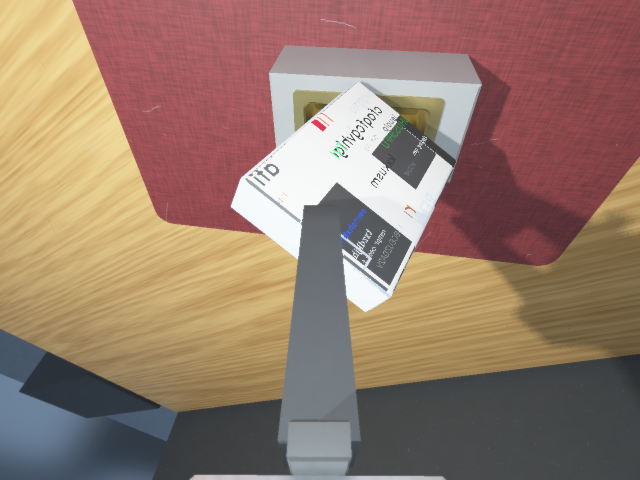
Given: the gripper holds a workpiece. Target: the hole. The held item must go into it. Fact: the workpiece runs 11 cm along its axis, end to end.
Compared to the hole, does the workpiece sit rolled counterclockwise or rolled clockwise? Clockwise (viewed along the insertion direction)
clockwise
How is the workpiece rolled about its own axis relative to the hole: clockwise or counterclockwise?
clockwise
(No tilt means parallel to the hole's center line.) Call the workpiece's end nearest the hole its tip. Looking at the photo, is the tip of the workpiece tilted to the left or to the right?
To the right.
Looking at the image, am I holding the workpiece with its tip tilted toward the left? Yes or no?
No
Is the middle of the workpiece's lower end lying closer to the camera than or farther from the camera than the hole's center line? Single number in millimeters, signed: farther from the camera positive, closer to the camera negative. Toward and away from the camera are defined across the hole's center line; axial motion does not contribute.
0
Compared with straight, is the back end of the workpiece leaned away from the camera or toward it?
Toward the camera
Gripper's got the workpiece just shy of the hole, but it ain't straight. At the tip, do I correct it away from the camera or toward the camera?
Toward
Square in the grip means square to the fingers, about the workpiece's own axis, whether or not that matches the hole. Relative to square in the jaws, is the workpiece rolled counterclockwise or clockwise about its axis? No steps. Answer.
clockwise
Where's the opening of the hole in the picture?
[364, 124]
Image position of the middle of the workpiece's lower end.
[397, 133]
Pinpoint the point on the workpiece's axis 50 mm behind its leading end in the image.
[364, 176]
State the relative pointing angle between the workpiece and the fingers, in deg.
28 degrees
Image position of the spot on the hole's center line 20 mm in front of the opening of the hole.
[363, 140]
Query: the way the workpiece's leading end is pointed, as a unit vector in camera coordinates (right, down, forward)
[0.48, -0.63, 0.61]
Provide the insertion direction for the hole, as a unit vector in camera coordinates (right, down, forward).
[0.12, -0.71, 0.69]
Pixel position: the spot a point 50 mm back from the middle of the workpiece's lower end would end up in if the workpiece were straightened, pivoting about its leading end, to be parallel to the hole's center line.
[400, 182]
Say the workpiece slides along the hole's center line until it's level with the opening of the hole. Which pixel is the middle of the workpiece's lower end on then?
[396, 122]
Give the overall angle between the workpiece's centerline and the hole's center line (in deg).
22 degrees
